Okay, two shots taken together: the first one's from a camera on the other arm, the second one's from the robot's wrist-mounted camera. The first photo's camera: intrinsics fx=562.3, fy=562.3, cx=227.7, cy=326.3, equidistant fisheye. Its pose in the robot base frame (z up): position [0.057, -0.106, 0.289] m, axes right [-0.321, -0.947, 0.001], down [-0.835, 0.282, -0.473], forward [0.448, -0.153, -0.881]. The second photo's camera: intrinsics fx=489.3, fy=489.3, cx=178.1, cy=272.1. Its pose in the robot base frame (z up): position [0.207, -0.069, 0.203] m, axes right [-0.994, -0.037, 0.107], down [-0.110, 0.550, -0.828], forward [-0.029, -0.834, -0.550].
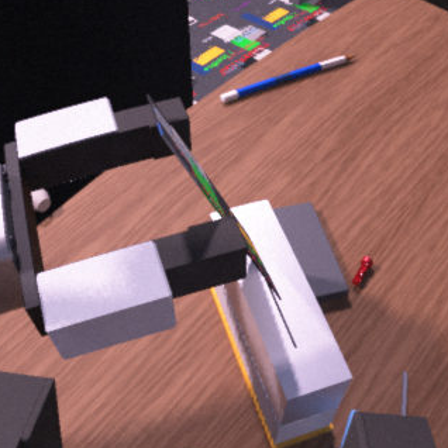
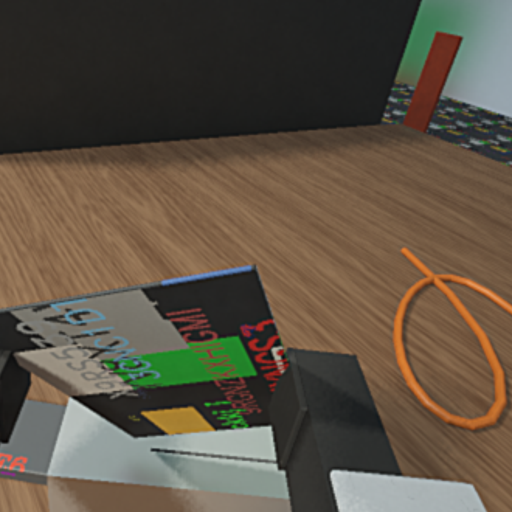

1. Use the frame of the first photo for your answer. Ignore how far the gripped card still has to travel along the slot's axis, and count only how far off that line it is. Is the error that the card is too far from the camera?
Yes
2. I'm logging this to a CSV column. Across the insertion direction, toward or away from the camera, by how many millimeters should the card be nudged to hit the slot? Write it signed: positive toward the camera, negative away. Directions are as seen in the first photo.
5.7
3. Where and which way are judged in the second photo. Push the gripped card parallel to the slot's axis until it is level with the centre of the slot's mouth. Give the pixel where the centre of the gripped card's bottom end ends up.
x=209, y=464
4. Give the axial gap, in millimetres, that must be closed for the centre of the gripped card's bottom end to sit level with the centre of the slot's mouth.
17.2 mm
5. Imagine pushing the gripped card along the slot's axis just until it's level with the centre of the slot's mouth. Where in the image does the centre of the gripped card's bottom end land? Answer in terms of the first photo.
x=261, y=286
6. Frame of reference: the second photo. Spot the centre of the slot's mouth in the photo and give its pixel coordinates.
x=233, y=457
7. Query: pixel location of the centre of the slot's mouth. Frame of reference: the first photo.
x=274, y=298
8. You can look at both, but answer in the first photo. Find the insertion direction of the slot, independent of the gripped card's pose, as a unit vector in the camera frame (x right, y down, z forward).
[0.00, 0.47, 0.88]
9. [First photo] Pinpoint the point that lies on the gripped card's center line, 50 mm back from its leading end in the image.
x=204, y=182
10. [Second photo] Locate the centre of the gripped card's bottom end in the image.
x=217, y=429
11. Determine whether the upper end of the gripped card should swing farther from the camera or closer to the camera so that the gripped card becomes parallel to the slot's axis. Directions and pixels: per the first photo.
closer
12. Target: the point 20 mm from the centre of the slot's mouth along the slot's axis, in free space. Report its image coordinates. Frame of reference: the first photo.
x=277, y=274
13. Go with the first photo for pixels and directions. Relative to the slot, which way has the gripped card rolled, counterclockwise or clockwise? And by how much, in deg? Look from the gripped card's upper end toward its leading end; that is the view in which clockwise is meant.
0°
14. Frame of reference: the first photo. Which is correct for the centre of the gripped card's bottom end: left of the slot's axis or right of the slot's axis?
left
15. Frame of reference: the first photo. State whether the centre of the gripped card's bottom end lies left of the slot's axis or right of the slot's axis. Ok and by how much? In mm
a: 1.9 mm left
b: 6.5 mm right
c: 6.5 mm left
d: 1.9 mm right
c
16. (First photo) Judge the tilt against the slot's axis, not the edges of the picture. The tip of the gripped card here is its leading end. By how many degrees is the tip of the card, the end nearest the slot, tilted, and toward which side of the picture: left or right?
32° to the right
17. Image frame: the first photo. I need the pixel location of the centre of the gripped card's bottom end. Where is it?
x=263, y=265
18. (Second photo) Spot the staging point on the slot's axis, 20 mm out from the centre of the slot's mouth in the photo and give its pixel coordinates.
x=244, y=417
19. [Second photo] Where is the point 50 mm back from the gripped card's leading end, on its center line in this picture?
x=163, y=372
